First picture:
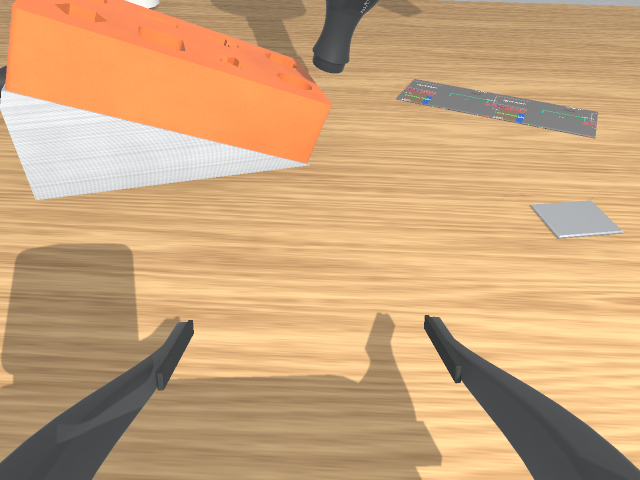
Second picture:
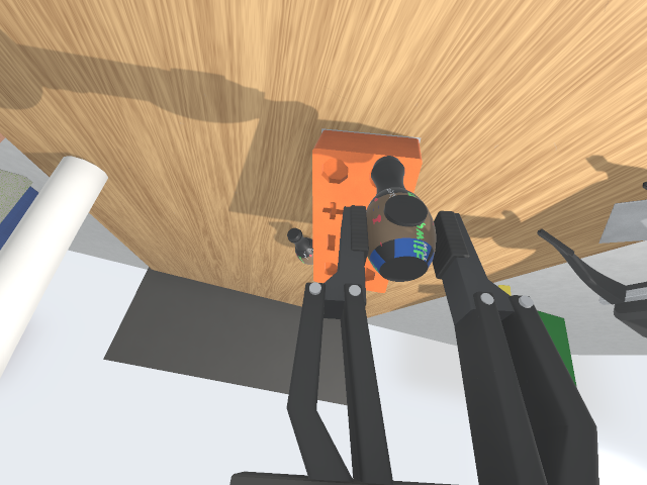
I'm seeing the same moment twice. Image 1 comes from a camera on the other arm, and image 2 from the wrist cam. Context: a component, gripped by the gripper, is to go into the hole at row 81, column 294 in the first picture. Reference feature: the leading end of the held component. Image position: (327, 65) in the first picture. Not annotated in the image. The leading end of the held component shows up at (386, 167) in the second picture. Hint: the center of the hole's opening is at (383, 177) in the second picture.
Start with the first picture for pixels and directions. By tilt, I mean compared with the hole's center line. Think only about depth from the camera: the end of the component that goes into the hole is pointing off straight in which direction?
Away from the camera
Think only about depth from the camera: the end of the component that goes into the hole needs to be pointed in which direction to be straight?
Toward the camera
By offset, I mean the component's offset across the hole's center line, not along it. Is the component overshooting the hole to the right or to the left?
right
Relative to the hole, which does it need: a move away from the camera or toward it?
toward
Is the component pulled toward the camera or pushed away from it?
pushed
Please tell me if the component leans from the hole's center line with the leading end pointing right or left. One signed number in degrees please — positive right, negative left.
5
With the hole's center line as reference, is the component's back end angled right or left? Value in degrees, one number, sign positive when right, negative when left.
-5
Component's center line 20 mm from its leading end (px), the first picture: (338, 30)
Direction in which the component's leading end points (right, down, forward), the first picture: [-0.28, 0.71, 0.64]
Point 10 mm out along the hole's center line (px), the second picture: (382, 183)
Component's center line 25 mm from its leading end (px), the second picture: (390, 192)
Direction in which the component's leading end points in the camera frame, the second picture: [0.05, -0.78, 0.62]
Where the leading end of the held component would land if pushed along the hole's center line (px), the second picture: (387, 158)
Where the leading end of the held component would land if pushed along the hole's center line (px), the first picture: (318, 88)
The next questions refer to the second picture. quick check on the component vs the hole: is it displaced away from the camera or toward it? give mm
toward the camera, 14.5 mm
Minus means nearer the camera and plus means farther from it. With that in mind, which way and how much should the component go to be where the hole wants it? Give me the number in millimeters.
+14.5 mm
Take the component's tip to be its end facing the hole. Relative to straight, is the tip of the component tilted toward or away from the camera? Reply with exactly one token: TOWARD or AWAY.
TOWARD
